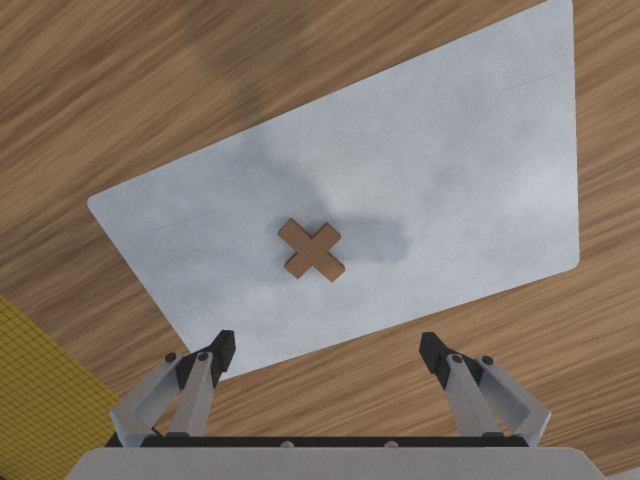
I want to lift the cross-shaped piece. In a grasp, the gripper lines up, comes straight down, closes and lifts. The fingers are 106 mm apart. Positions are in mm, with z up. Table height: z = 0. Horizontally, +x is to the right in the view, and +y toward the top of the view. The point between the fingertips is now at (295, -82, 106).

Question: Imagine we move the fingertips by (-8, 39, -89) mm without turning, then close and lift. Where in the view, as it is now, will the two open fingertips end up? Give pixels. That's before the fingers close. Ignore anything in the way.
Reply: (253, 229) and (375, 231)

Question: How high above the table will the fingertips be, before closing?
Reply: 17 mm

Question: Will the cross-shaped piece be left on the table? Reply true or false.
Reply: true

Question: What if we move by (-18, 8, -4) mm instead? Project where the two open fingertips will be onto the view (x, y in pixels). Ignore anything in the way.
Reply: (203, 323) and (387, 326)

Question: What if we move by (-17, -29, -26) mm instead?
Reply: (227, 347) and (376, 348)

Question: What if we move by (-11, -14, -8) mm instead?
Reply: (223, 348) and (394, 350)

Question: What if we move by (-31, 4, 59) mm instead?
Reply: (86, 456) and (403, 455)
